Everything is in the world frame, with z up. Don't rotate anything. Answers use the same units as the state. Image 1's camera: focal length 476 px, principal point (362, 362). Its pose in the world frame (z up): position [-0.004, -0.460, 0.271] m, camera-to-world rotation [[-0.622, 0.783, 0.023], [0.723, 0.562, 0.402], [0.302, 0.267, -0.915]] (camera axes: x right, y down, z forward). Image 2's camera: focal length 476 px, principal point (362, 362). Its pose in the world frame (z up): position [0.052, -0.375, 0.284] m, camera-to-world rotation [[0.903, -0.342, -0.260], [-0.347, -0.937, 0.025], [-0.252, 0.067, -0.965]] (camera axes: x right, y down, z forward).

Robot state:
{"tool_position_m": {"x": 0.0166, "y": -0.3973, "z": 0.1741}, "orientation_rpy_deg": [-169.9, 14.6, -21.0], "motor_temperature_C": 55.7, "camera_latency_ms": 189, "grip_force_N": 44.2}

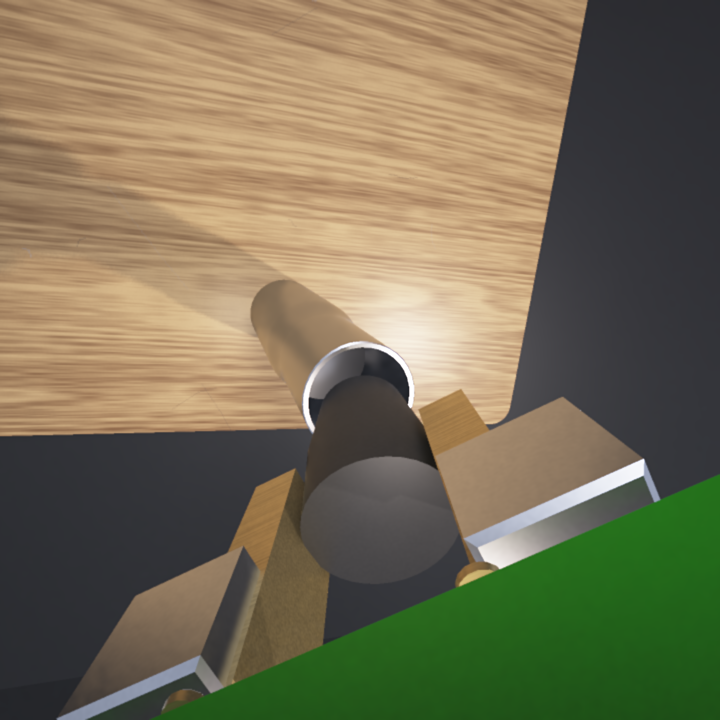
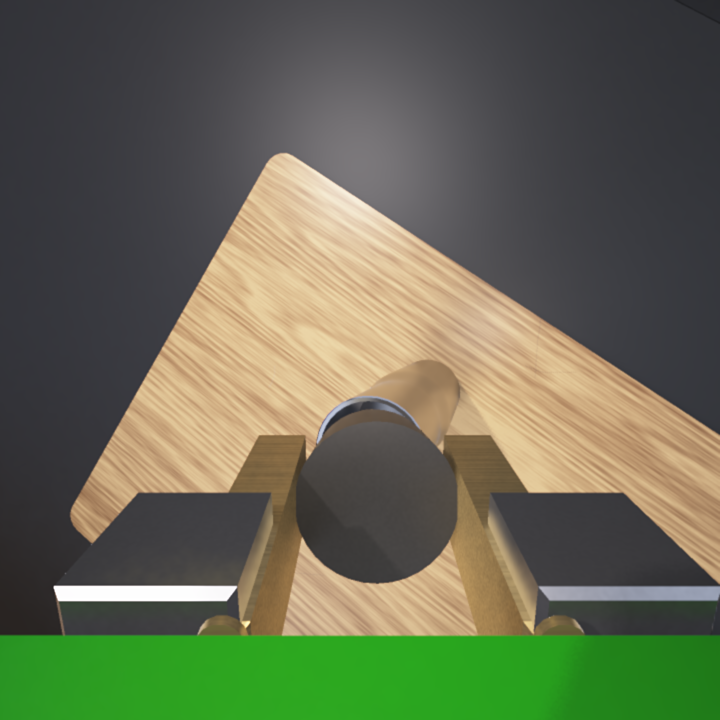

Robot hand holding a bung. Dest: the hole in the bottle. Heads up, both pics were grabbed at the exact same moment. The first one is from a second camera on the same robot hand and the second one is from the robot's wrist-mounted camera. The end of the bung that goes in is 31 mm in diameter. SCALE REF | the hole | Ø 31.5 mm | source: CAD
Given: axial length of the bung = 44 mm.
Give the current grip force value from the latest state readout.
44.2 N
